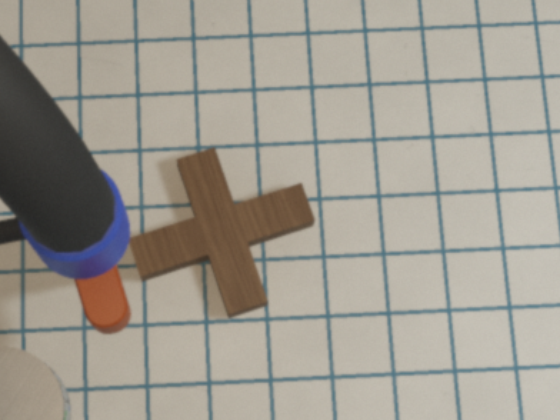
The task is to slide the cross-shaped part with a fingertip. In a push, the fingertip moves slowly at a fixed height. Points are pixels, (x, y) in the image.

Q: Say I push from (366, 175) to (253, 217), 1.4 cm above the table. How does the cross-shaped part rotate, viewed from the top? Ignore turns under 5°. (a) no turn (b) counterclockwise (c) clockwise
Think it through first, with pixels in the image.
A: In the image, it goes mostly left.
The center of mass is at (221, 232).
The push's line passes through the center of mass.
Pushing left, through the center of mass, slides it with almost no turn.
Answer: a
